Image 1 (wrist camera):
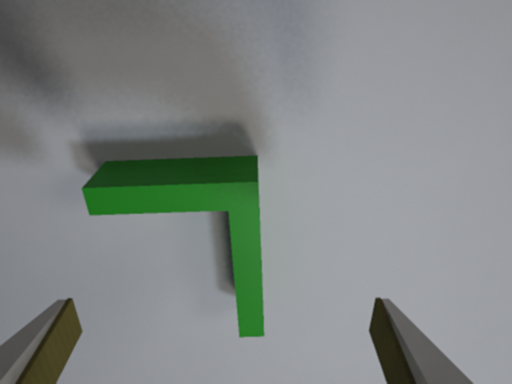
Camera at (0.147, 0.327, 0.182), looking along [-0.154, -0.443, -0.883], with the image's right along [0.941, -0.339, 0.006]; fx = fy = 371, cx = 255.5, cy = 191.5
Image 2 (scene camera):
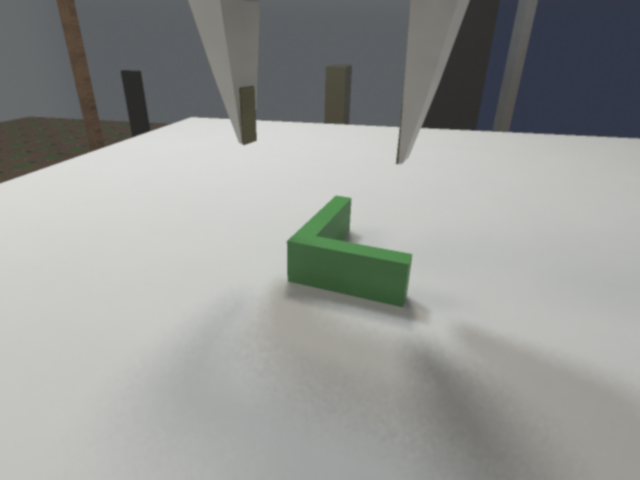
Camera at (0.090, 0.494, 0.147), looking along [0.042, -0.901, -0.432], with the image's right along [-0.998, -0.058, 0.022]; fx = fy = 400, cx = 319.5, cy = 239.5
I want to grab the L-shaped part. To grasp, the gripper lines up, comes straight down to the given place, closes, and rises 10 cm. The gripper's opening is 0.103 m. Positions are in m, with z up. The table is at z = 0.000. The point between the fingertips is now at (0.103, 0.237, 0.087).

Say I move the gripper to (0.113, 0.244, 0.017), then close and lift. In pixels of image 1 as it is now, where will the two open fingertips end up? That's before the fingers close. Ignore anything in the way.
(144, 195) and (347, 195)

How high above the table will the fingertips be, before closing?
0.017 m

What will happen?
A finger hits the L-shaped part on the way in.

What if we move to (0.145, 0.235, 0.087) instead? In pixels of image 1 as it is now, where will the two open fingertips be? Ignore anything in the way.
(189, 286) and (495, 286)

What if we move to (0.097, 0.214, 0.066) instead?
(114, 316) and (352, 316)
